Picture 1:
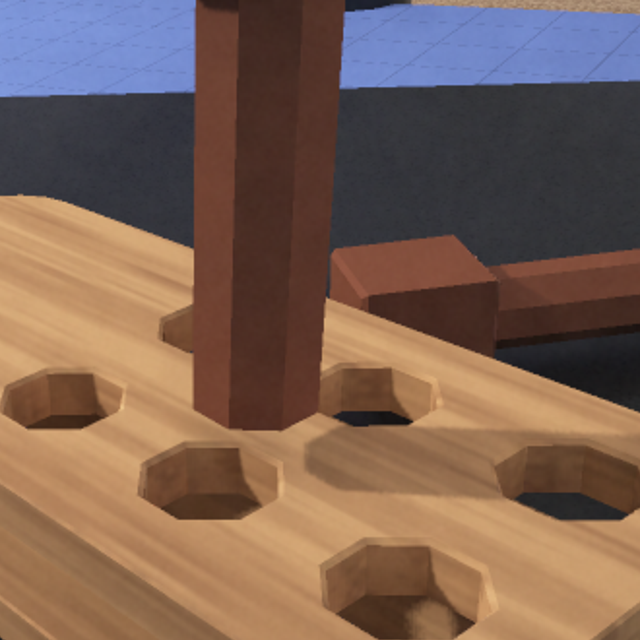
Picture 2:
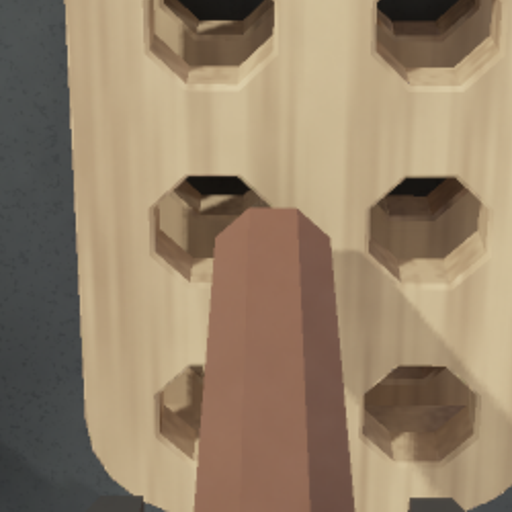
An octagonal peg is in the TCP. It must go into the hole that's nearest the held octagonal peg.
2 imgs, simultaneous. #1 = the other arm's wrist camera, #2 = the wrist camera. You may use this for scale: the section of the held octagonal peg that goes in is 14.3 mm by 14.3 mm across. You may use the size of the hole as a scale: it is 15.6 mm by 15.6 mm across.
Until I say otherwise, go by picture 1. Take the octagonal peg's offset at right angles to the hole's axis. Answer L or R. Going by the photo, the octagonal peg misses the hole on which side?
R
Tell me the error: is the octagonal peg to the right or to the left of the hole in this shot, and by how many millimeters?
To the right, 5.4 millimeters
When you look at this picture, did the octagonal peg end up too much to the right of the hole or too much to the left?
right
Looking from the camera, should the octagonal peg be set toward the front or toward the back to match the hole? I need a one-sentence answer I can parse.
It should be set toward the front.
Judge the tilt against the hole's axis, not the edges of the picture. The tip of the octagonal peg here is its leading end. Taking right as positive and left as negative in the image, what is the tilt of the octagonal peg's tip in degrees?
-3°
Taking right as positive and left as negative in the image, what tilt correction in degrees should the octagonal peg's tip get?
3°
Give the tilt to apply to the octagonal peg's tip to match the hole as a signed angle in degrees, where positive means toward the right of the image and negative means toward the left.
+3°
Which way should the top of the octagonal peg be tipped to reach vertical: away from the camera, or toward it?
away
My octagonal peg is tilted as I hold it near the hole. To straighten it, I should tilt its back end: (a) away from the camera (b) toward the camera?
a
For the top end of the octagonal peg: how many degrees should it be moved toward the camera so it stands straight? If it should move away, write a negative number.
-2°
